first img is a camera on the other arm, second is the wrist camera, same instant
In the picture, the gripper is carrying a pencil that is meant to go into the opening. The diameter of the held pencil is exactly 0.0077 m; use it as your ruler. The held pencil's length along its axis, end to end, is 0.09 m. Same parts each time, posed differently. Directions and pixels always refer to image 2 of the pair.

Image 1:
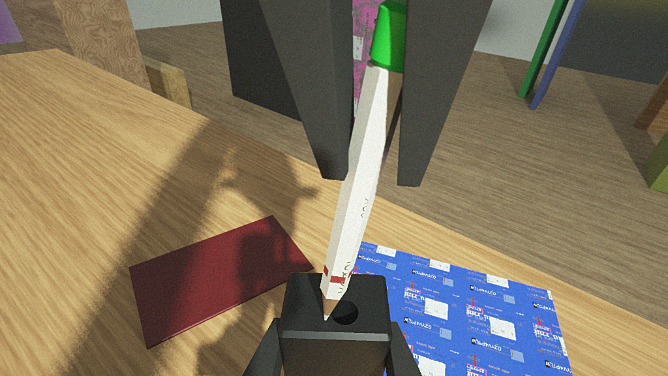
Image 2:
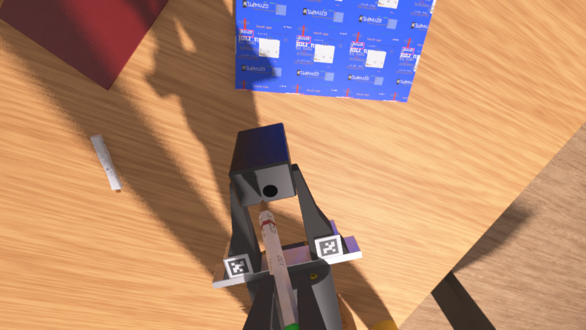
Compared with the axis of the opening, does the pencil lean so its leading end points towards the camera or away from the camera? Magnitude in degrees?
1 degree towards
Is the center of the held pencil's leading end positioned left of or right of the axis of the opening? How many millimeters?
5.3 mm left
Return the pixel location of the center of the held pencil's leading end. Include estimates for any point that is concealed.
(261, 197)

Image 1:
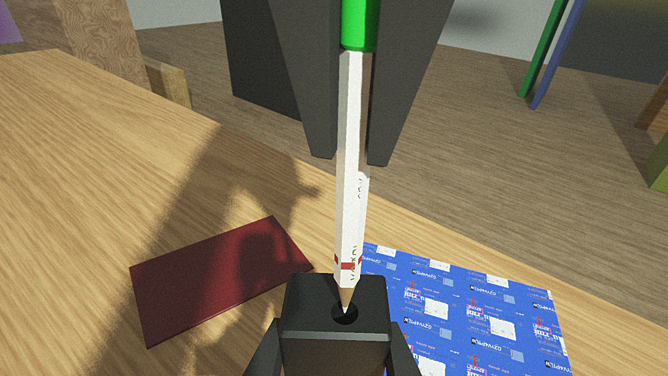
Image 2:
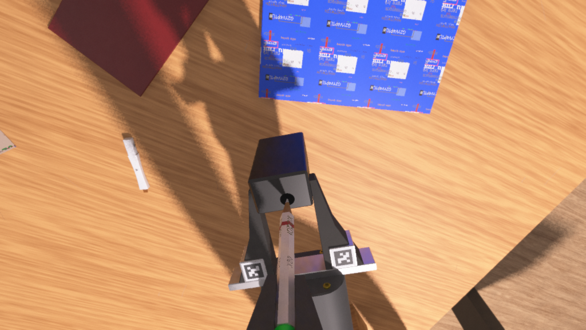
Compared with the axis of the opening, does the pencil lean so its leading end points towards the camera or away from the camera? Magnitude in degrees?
0 degrees
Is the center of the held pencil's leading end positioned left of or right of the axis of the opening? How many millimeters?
0.0 mm
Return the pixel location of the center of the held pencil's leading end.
(287, 199)
